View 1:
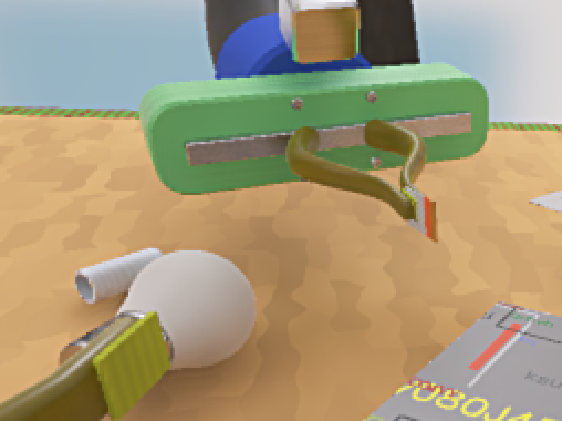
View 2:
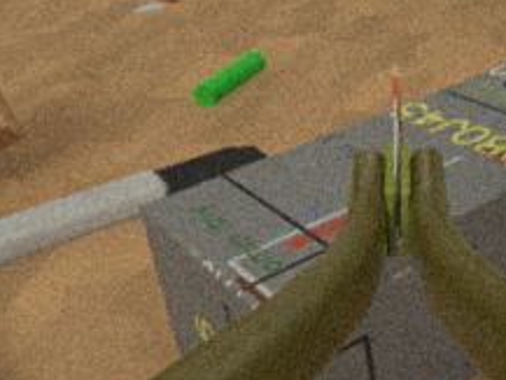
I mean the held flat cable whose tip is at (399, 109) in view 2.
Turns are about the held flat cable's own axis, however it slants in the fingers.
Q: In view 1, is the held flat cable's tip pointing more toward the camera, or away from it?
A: toward

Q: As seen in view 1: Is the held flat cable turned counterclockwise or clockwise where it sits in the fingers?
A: clockwise
